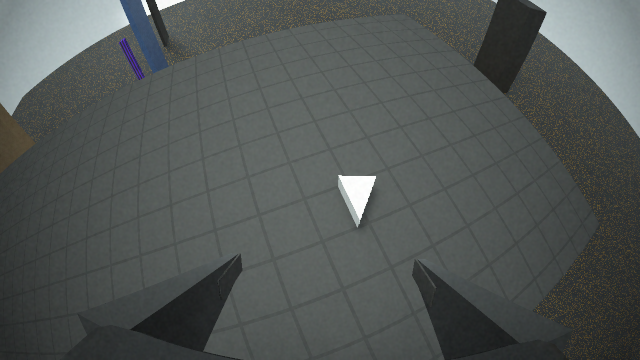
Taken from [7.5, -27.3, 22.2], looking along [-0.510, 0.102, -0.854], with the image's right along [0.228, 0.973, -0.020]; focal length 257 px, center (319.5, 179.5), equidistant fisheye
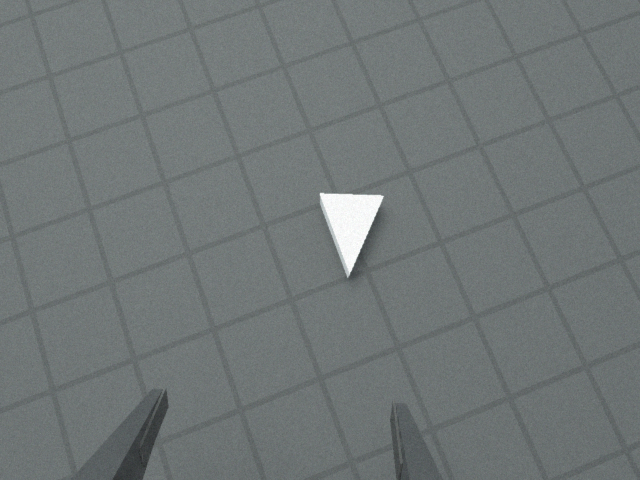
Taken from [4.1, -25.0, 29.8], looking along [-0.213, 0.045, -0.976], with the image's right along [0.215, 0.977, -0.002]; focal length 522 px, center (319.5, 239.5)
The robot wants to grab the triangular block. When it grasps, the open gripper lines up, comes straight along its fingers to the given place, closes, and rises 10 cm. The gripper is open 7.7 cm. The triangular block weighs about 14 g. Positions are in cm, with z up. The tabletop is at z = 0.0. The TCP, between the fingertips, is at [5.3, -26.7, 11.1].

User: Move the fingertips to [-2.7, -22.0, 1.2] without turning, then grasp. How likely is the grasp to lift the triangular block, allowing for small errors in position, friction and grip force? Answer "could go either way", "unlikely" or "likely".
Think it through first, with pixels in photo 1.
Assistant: Open fingertips: [314, 193] and [395, 195]
Their height above the table: 1.2 cm
Way in: clear.
The fingers overlap it by 1.3 cm from their tips.
Width at the pads: 2.5 cm
Once gripped, the pads press on it about 20° from head-on.
Weight: about 14 g
Center of mass: [357, 194]
The pads can hold that.
Answer: likely
